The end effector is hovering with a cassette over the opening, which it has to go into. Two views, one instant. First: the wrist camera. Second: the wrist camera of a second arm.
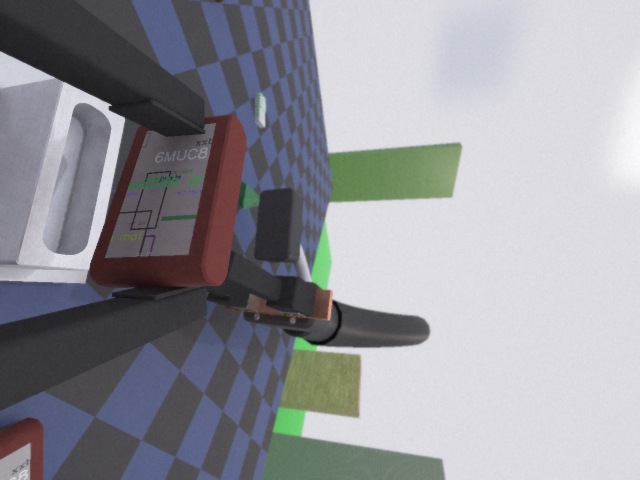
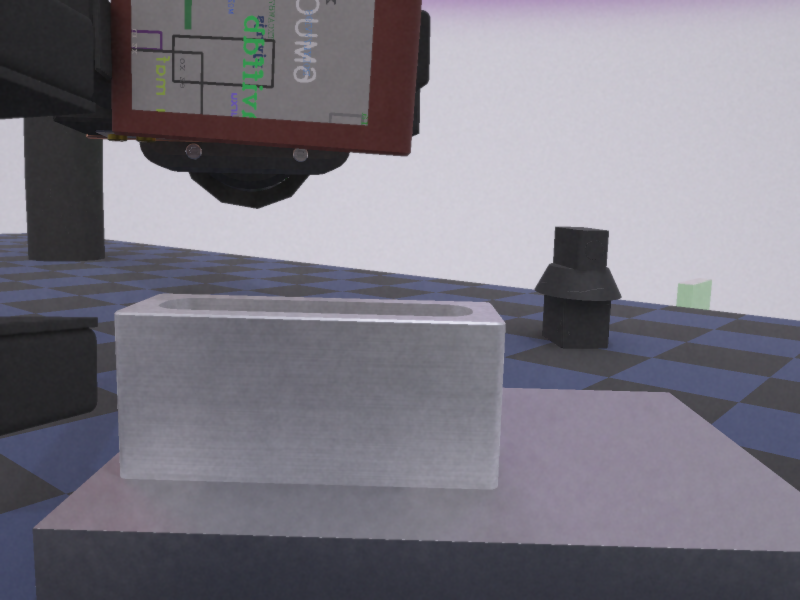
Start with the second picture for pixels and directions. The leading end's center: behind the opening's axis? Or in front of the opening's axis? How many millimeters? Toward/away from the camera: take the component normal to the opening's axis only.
Behind, 6.0 mm
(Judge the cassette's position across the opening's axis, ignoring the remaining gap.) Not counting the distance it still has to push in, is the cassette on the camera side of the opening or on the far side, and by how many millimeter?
On the far side, 6.0 mm.
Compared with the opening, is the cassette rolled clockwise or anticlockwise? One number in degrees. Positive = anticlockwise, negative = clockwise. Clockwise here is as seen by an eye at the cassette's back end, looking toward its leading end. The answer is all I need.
-10
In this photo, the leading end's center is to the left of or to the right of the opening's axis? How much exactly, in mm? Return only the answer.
Left, 11.3 mm
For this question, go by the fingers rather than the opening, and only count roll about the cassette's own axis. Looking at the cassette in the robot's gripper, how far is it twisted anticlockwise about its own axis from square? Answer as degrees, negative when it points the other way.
-23
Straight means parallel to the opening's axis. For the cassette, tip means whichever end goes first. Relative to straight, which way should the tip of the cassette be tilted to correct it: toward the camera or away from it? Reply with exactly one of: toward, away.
toward
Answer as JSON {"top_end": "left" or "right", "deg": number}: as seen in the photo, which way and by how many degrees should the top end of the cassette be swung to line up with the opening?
{"top_end": "left", "deg": 2}
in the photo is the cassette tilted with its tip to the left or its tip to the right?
left
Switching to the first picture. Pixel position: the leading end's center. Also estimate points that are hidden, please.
x=131, y=200
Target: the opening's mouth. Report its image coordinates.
x=80, y=177
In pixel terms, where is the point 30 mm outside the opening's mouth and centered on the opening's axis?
x=144, y=172
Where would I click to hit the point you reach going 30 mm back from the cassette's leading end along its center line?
x=212, y=193
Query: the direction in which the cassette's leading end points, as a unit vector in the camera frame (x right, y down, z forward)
[-0.99, 0.04, 0.15]
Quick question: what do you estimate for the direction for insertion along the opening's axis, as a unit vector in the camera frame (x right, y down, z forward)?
[-0.98, 0.01, 0.21]
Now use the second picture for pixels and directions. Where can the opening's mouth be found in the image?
x=317, y=306
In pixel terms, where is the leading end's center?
x=259, y=145
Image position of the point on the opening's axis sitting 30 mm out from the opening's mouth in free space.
x=318, y=151
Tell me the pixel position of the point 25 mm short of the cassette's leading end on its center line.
x=263, y=10
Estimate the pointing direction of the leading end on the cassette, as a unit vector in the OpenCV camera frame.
[-0.07, 0.98, 0.21]
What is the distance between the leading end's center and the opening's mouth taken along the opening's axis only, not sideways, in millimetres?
31.1 mm
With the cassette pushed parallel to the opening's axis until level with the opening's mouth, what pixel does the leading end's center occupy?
x=260, y=302
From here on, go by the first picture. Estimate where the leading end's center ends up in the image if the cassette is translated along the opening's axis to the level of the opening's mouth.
x=62, y=203
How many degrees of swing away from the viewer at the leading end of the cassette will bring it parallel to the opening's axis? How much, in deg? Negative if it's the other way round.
4
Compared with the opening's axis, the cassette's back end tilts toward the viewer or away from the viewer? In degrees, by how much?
Away, 4°
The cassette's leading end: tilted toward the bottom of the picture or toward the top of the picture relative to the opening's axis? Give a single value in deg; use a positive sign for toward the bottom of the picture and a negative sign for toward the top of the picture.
1
